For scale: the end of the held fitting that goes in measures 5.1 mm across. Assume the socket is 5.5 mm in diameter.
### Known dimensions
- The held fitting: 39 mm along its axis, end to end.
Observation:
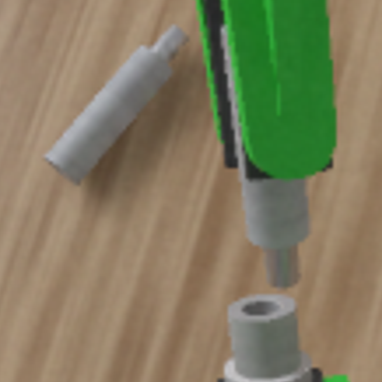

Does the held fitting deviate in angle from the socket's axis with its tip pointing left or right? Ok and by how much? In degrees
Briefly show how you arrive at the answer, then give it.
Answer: Tip at (283, 280)
10 mm back along its center line: (277, 220)
If it were straight, that would be at (277, 216)
The difference has a component of 0.1 px left
At about 6.94 px/mm, that's 0.1 / 6.94 = 0.0 mm
Its tail end leans asin(0.0 / 10) = 0° that way
Answer: 0°
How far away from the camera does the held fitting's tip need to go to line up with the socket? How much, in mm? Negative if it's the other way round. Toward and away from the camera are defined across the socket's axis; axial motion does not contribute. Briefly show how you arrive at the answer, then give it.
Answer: Tip at (283, 280), socket at (261, 307)
Gap along the axis ≈ 0.6 mm
Pushed straight in, it lands at (284, 283)
Its miss has a component of 21.0 px away from the camera
Scale that way ≈ 2.57 px/mm
Offset = 21.0 / 2.57 = 8.2 mm
Answer: -8.2
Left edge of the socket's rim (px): (242, 309)
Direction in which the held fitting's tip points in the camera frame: [0.13, 0.81, 0.58]
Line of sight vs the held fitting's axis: 58°
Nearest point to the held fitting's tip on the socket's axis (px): (261, 303)
